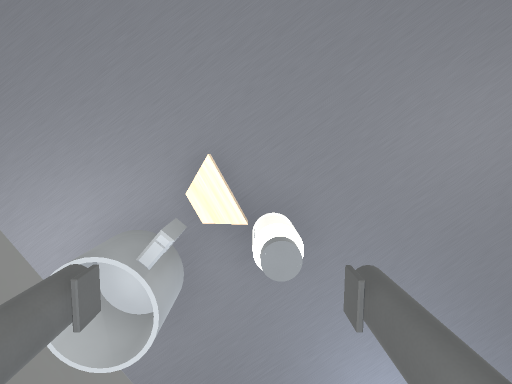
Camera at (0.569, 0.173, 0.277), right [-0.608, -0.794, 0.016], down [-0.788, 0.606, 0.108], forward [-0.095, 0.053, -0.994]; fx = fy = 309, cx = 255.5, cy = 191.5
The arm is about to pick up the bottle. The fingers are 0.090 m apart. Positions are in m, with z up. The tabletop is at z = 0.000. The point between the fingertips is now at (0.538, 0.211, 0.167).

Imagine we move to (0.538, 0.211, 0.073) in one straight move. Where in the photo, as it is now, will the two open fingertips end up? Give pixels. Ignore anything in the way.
(168, 229) and (302, 230)

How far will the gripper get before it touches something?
All the way

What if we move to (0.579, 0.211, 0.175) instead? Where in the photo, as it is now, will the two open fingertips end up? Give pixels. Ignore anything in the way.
(5, 202) and (279, 204)
